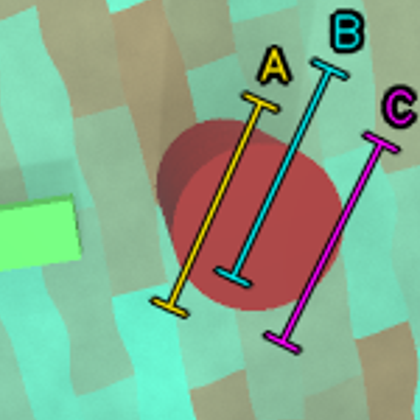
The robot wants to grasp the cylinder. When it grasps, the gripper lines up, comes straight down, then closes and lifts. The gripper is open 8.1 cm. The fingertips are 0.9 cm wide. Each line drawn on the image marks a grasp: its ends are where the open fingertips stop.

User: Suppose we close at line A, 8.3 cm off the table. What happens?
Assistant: It's held firmly, and lifts cleanly.
